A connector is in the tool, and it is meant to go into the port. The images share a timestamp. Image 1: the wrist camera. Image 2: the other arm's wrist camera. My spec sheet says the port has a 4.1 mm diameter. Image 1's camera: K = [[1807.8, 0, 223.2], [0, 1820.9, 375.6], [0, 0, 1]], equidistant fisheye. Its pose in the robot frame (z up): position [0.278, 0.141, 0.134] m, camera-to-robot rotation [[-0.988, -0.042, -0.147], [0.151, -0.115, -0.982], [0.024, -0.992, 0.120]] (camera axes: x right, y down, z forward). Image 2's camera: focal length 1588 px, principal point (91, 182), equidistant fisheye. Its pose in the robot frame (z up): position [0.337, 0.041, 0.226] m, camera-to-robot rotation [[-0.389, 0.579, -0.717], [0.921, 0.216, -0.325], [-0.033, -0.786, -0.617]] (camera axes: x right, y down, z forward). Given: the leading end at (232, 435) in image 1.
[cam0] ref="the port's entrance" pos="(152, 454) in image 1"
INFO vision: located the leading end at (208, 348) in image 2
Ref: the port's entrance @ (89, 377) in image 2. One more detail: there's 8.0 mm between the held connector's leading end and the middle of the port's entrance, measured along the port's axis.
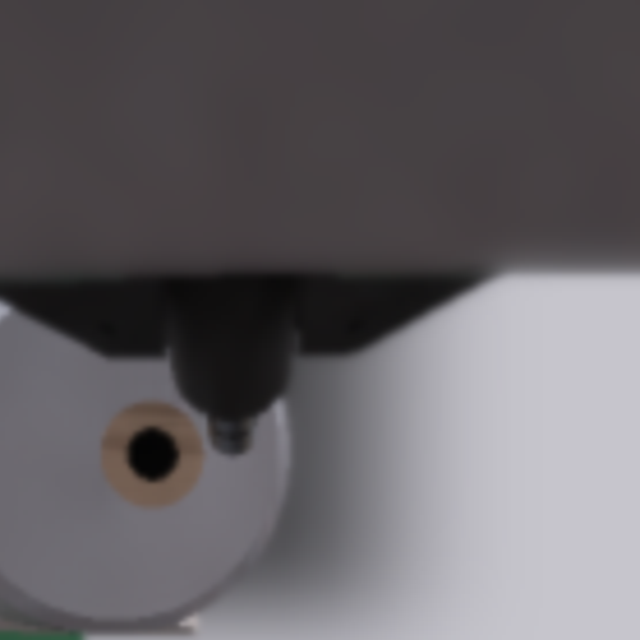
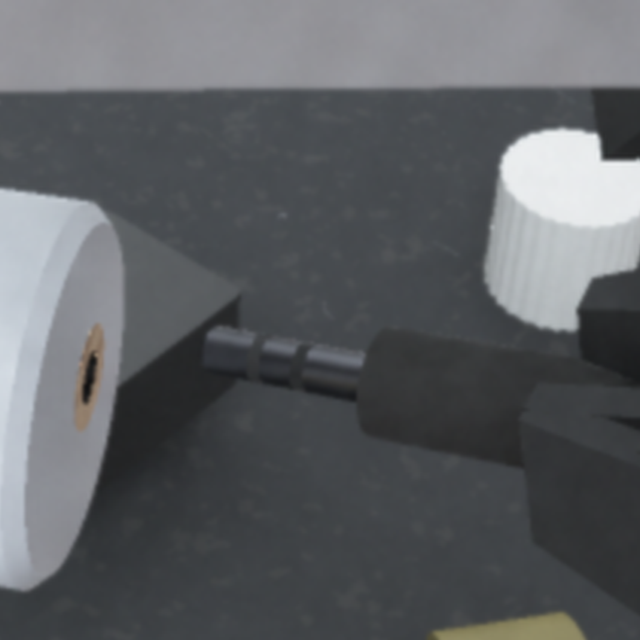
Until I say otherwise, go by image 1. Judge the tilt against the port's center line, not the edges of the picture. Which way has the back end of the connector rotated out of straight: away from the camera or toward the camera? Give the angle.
Toward the camera, 12.1°
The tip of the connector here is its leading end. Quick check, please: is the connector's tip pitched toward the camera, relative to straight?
No
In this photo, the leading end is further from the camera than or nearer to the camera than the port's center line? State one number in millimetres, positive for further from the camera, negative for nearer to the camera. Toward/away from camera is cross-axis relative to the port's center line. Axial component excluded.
4.0
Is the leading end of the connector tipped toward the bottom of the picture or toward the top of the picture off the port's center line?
Down
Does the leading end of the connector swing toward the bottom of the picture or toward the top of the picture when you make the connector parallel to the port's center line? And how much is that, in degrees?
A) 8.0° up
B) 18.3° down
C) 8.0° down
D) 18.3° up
D
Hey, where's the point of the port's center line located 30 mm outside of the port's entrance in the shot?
(274, 419)
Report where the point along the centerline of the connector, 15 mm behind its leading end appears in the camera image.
(231, 358)
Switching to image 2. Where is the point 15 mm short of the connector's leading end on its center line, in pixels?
(395, 384)
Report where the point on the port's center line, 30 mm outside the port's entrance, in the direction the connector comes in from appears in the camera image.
(502, 444)
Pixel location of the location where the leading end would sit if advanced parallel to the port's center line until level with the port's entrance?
(103, 331)
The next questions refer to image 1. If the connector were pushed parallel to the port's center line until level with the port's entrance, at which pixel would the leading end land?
(202, 443)
